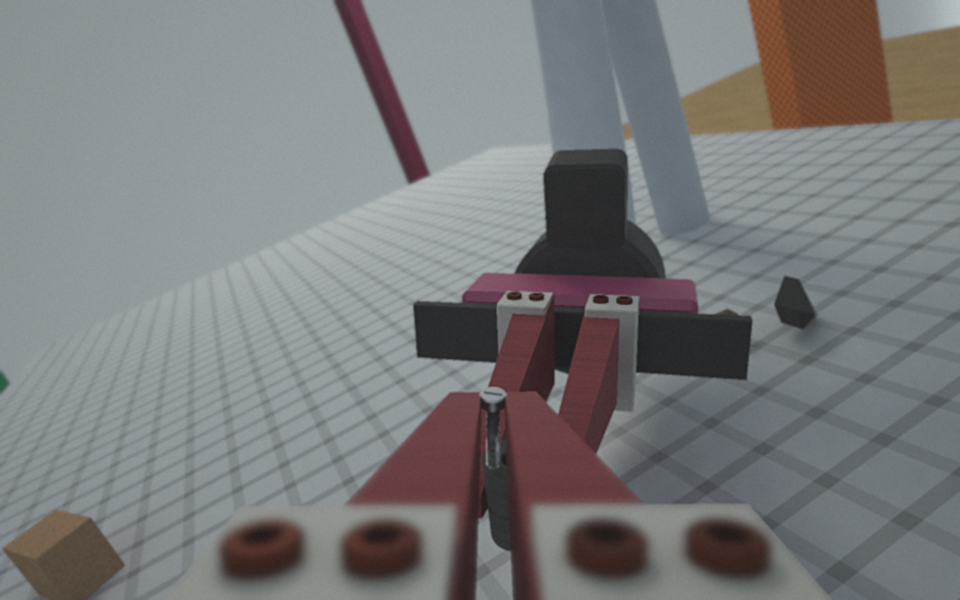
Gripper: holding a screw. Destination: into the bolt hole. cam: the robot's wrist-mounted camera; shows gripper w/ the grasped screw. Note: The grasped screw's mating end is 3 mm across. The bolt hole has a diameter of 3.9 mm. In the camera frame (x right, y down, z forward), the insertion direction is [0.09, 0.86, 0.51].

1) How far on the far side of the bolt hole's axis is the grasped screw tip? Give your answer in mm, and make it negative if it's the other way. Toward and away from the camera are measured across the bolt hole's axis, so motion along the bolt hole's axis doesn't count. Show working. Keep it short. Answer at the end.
Tip at (493, 464), bolt hole at (509, 458)
Gap along the axis ≈ 1.3 mm
Pushed straight in, it lands at (493, 469)
Its miss has a component of 9.3 px nearer to the camera
Scale that way ≈ 3.18 px/mm
Offset = 9.3 / 3.18 = 2.9 mm
Answer: -2.9

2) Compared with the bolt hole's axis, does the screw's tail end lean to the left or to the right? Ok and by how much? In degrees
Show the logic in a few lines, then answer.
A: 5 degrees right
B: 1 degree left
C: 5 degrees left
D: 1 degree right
Tip at (493, 464)
10 mm back along its center line: (493, 427)
If it were straight, that would be at (489, 429)
The difference has a component of 3.9 px to the right
At about 4.74 px/mm, that's 3.9 / 4.74 = 0.8 mm
Its tail end leans asin(0.8 / 10) = 5° that way, so its tip points to the left
Answer: A

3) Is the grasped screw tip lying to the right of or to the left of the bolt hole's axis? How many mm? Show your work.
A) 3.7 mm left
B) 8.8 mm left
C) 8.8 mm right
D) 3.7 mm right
Tip at (493, 464), bolt hole at (509, 458)
Gap along the axis ≈ 1.3 mm
Pushed straight in, it lands at (493, 469)
Its miss has a component of 16.8 px to the left
Scale that way ≈ 4.52 px/mm
Offset = 16.8 / 4.52 = 3.7 mm
Answer: A

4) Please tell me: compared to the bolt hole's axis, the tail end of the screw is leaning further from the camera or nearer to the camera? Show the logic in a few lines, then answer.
If it were straight, the screw would be seen about 47° from end-on
It's seen about 50° from end-on
Its tail end leans 50 - 47 = 3° further from the camera, so its tip points nearer to the camera
Answer: further
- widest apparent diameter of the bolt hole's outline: 17 px
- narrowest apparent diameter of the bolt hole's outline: 12 px
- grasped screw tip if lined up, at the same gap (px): (509, 453)
